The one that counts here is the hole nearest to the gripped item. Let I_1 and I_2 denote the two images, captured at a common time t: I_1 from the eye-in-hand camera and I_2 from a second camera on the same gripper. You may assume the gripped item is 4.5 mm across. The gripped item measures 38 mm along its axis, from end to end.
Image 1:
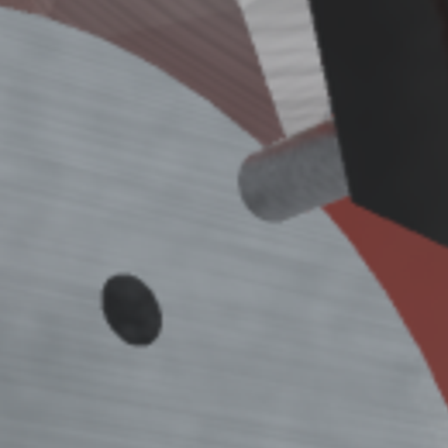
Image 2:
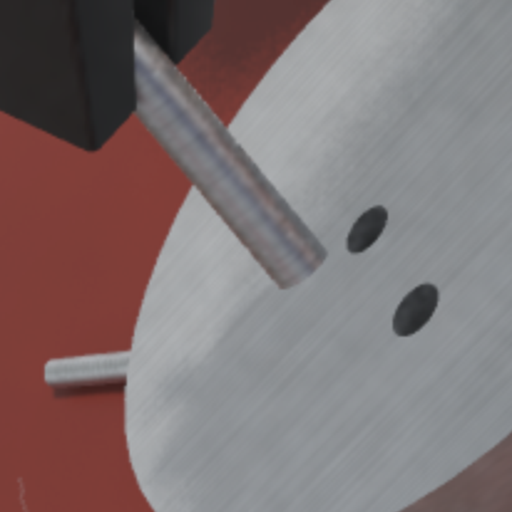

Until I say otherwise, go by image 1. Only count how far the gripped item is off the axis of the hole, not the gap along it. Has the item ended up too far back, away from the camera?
Yes

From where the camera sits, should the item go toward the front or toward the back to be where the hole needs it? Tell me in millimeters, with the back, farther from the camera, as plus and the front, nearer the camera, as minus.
-3.4 mm

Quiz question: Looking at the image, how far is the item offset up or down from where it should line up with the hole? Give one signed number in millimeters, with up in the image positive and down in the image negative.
+2.5 mm

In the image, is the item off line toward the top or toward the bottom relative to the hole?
Toward the top

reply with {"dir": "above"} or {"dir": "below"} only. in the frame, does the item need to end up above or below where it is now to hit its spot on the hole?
{"dir": "below"}

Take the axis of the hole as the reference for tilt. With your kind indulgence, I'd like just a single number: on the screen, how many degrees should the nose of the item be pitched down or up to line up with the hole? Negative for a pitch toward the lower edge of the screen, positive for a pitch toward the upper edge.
-4°

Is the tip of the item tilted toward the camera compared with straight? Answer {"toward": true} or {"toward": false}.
{"toward": false}
